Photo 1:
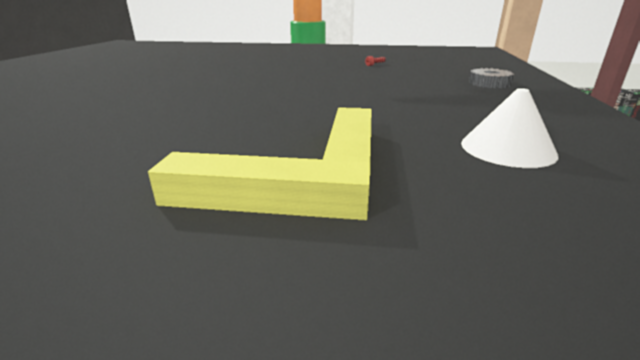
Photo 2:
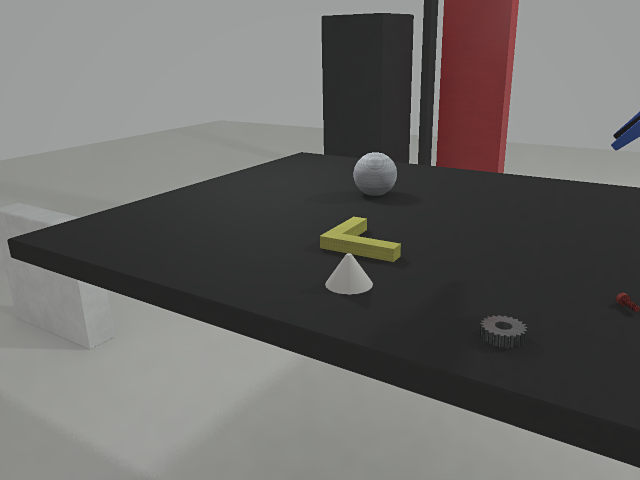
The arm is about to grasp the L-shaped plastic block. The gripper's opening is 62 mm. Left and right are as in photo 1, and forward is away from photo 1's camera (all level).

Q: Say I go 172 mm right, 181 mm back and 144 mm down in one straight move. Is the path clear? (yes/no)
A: no
